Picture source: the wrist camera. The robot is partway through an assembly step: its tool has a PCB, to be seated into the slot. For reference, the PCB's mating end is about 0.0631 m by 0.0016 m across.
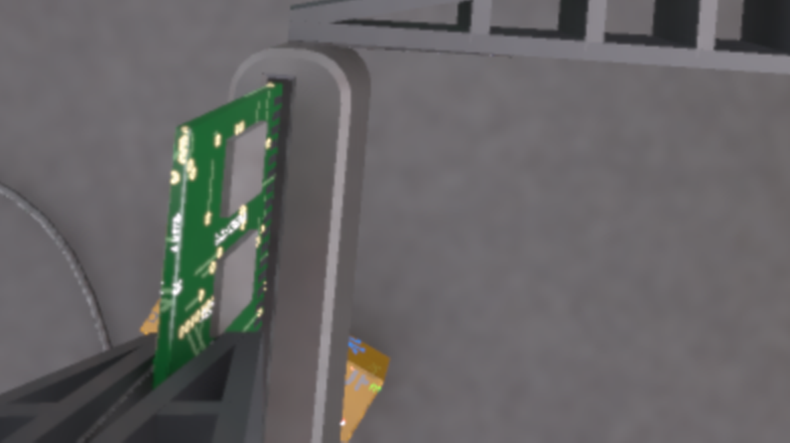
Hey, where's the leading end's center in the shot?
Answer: (257, 311)
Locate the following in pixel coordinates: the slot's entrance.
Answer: (258, 312)
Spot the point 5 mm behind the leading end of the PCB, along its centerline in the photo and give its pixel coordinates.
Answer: (246, 324)
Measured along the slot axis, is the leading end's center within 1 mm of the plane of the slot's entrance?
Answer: Yes
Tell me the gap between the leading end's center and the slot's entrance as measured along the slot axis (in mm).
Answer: 0.7 mm
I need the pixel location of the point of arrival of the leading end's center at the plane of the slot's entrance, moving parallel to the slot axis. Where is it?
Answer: (258, 309)
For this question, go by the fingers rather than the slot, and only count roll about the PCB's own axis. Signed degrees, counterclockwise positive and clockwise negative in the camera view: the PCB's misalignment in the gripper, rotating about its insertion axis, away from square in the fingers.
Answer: -5°
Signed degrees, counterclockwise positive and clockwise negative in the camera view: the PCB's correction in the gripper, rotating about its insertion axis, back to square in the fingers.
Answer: 5°
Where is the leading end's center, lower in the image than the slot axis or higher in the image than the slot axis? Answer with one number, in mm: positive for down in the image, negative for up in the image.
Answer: -0.4
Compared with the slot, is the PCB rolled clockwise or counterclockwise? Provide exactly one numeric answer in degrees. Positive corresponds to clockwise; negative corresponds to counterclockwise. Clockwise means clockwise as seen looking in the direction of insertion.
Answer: 0
